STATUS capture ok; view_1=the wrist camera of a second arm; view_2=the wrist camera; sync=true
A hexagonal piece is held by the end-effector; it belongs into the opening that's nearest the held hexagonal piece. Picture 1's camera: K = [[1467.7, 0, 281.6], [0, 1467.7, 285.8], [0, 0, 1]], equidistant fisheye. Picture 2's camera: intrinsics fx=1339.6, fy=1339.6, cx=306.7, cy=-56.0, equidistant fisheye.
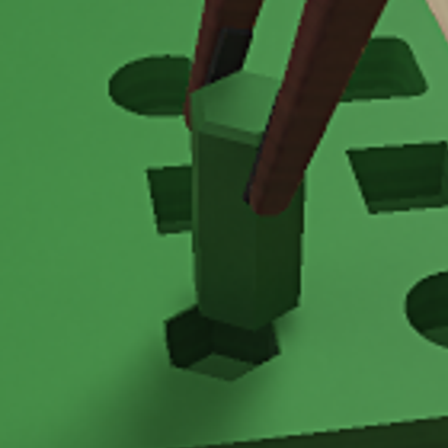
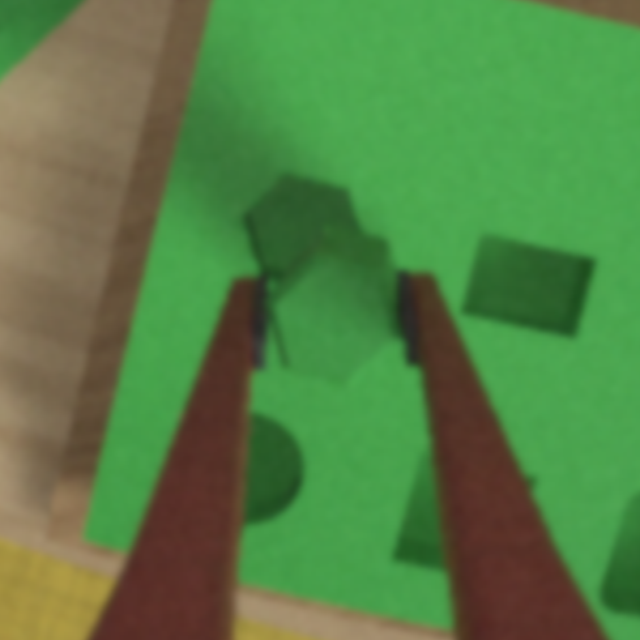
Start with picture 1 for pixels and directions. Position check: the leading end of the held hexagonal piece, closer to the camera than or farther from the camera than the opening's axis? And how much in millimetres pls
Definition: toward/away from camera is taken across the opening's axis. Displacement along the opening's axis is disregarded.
farther, 8 mm

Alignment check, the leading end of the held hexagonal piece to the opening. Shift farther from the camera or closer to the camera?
closer

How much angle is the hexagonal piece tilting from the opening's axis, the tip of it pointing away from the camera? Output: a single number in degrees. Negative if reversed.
2

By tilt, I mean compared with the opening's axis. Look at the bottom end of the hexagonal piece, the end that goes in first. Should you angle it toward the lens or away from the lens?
toward
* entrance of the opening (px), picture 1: (221, 337)
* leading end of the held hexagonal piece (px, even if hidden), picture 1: (245, 296)
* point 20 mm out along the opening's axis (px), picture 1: (220, 220)
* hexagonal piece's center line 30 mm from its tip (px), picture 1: (248, 122)
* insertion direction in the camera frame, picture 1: [-0.02, 0.75, 0.66]
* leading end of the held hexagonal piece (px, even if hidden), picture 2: (347, 278)
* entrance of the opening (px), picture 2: (303, 233)
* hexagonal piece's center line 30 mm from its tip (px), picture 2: (334, 317)
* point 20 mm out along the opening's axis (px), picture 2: (296, 253)
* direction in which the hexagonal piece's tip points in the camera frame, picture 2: [0.08, 0.10, 0.99]
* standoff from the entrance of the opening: 0 mm
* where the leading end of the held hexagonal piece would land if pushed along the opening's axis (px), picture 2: (347, 278)
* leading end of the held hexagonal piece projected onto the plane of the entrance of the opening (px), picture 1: (245, 298)

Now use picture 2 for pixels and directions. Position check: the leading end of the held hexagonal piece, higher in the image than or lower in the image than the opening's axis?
lower

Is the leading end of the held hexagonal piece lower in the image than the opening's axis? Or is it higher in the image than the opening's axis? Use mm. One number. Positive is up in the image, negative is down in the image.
-6
